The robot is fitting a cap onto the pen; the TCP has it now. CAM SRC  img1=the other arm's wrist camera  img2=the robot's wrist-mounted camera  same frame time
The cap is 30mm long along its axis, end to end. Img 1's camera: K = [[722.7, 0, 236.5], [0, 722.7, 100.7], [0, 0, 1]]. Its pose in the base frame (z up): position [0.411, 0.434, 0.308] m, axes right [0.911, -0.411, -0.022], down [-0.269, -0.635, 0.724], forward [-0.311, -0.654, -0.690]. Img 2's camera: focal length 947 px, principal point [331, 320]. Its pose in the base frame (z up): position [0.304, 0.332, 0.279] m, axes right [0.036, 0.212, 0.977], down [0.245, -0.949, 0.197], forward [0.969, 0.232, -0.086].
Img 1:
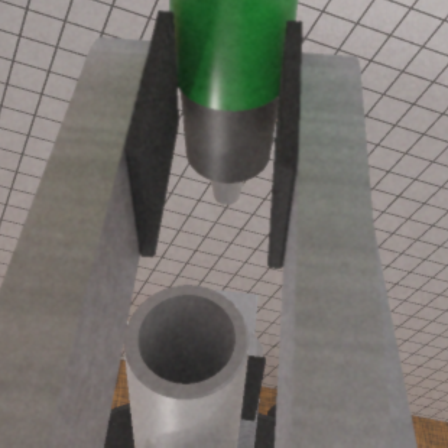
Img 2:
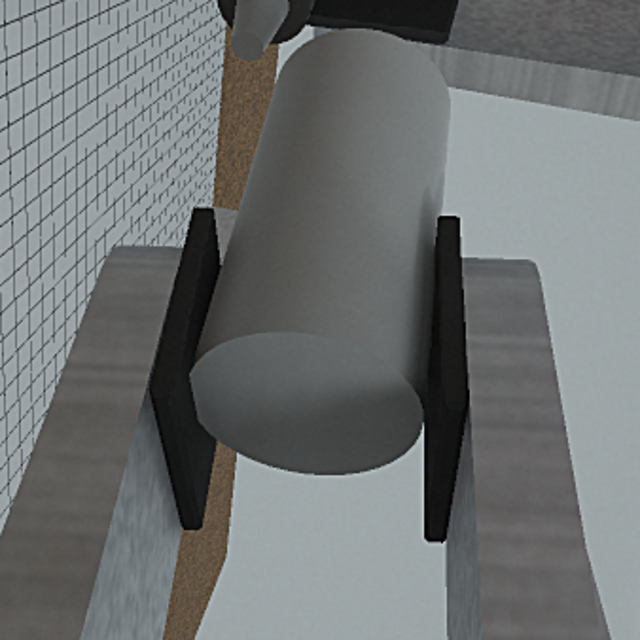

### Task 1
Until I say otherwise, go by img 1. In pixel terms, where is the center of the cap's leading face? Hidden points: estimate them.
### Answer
[186, 337]
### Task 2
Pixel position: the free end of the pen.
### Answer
[226, 194]
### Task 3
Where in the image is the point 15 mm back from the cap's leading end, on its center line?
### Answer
[186, 398]
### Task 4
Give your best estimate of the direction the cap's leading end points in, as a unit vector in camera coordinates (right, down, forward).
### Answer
[0.05, -0.74, -0.67]
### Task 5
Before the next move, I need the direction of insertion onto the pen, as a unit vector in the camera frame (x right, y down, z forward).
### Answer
[0.03, -0.73, -0.68]
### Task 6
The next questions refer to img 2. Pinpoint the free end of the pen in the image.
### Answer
[247, 46]
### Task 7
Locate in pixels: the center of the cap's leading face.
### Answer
[362, 105]
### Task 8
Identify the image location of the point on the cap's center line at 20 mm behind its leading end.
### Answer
[327, 285]
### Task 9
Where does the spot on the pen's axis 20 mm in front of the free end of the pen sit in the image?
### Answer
[194, 193]
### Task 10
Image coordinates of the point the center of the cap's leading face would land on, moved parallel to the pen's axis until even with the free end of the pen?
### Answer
[378, 27]
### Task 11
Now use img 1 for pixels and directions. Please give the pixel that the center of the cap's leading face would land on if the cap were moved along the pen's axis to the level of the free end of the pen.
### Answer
[185, 282]
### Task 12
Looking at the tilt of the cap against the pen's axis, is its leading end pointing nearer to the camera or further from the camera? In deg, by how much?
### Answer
further, 1°
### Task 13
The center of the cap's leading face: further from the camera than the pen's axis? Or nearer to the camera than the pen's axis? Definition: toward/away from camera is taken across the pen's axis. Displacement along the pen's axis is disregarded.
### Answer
nearer
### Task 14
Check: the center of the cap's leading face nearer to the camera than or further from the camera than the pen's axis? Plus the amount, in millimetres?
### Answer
nearer, 11.5 mm
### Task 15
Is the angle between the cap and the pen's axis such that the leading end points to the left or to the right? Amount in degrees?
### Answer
right, 1°
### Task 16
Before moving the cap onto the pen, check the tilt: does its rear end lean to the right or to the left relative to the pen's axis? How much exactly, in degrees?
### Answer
left, 1°
